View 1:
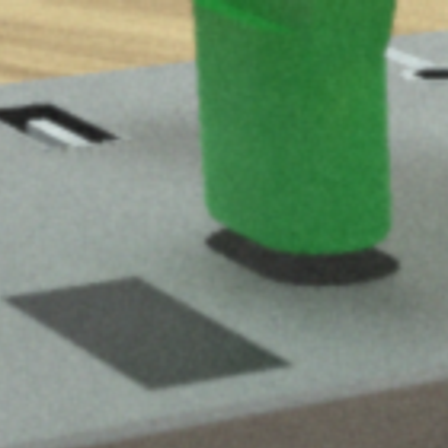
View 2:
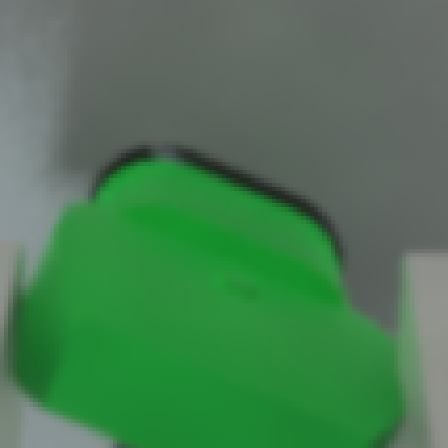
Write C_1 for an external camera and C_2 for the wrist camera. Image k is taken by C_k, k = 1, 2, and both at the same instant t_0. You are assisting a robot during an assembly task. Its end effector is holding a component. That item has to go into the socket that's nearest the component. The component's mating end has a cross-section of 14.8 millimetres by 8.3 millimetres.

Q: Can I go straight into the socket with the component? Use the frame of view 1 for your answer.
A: Yes. It's lined up and straight, so push it straight in.

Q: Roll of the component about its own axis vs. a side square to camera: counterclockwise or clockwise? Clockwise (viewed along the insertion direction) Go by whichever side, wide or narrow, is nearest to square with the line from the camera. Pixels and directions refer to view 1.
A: Counterclockwise

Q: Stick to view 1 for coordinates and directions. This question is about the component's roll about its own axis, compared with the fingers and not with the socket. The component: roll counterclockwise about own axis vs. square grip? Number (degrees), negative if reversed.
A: -22

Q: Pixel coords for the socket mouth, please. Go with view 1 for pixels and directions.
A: (301, 253)

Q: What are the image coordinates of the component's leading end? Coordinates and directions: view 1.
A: (297, 223)

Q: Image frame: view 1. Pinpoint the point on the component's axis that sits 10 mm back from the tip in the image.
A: (289, 59)

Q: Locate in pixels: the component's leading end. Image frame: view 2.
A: (213, 252)

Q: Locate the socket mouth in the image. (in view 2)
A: (214, 242)

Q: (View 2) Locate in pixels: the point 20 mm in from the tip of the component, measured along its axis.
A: (209, 343)

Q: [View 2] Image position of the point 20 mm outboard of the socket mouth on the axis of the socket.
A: (212, 330)

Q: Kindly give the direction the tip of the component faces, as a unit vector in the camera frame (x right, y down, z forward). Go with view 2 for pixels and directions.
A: [-0.01, -0.01, 1.00]

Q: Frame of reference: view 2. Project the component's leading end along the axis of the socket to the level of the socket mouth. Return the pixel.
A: (213, 245)

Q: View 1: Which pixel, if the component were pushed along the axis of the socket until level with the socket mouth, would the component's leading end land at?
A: (299, 253)

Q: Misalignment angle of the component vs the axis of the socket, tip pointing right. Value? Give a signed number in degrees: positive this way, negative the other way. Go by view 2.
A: 0

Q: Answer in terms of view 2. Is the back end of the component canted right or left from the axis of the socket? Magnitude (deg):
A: 0°
